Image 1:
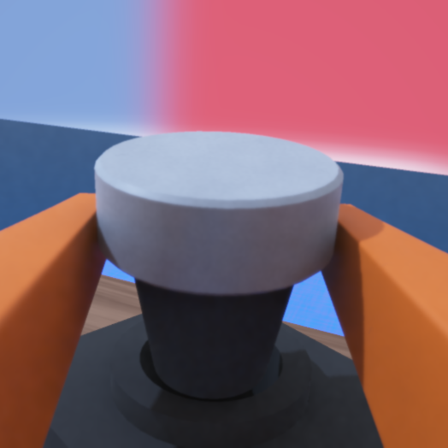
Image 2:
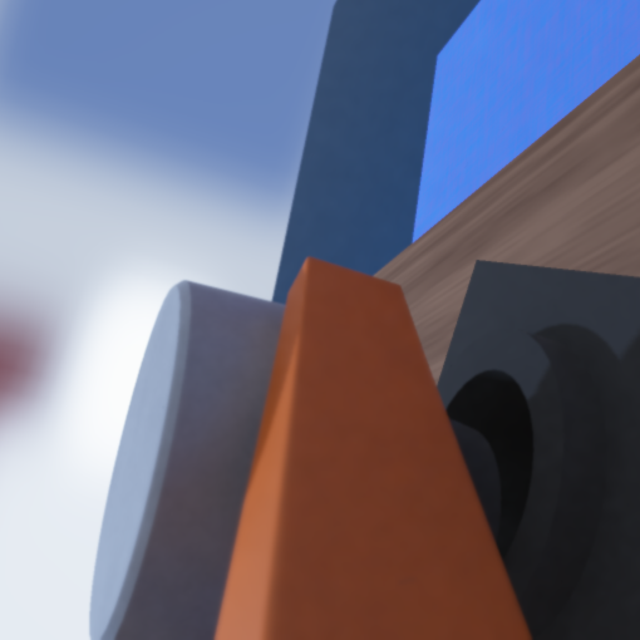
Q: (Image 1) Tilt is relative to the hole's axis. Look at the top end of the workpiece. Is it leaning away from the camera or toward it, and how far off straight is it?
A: Toward the camera, 3.1 degrees
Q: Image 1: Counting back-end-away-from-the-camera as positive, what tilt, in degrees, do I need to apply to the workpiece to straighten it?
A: 3.1 degrees
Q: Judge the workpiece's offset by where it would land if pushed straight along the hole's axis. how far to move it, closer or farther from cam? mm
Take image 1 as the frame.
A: farther, 7 mm
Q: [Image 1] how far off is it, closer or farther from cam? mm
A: closer, 7 mm
